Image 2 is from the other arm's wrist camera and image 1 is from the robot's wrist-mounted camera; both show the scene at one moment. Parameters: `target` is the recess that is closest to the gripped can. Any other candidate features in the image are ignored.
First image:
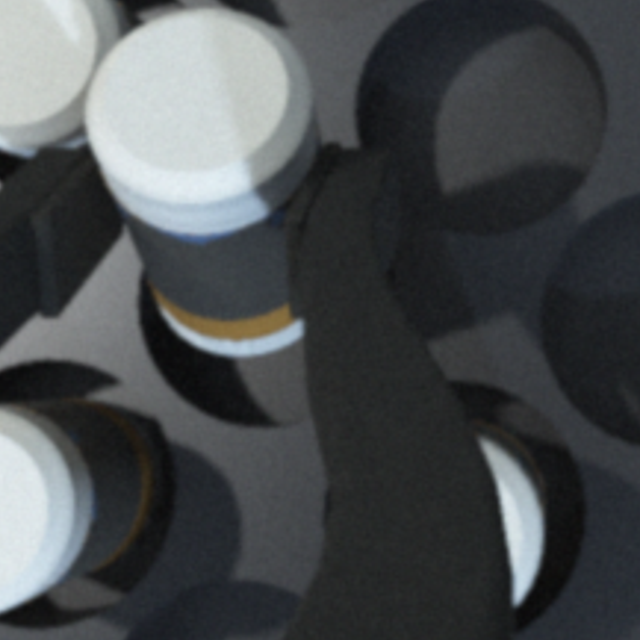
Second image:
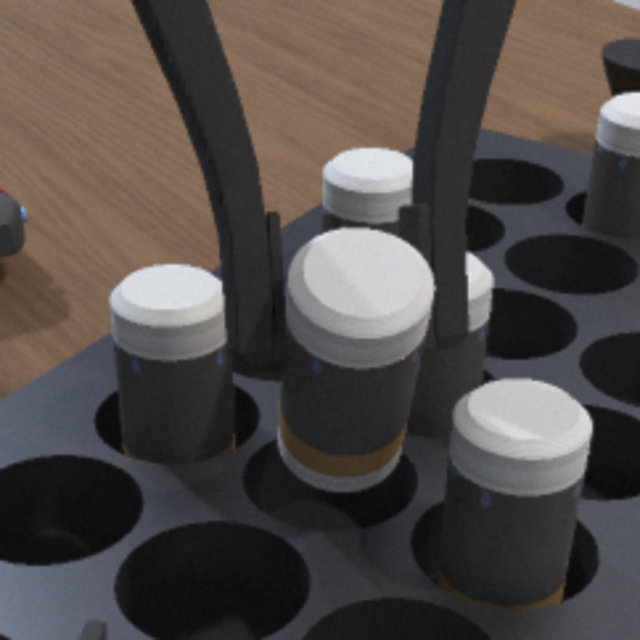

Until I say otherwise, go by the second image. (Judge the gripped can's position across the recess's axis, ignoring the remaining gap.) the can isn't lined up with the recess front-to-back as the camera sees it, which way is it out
forward, toward the camera

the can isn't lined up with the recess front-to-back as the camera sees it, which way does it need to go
back, away from the camera

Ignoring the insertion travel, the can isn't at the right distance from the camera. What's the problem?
It's too close to the camera.

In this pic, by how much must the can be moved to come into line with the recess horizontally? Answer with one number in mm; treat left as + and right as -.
+1.2 mm

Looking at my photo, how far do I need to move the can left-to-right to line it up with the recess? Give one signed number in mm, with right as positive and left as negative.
-1.2 mm

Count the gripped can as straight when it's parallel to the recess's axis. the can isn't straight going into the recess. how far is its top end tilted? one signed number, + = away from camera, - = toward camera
-20°

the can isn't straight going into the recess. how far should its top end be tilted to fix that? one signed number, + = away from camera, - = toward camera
+20°

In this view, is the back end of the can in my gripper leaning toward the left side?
No

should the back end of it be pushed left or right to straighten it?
left

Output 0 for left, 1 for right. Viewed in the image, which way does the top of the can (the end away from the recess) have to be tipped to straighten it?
0
